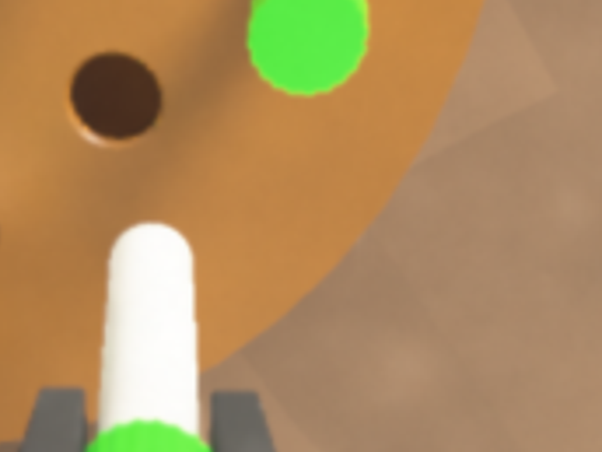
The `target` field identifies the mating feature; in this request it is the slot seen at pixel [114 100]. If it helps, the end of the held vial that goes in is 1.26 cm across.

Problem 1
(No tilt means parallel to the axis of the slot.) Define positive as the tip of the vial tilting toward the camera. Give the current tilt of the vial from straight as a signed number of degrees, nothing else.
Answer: -6
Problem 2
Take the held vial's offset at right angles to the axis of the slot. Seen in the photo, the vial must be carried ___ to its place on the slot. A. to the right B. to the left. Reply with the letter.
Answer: B
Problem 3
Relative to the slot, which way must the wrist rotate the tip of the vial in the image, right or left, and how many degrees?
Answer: Right, 4 degrees
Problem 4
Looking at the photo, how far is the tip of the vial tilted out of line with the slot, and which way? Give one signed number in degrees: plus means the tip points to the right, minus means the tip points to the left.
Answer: -4°
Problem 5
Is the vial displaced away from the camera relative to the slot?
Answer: Yes
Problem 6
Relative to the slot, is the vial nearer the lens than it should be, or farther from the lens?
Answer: Farther
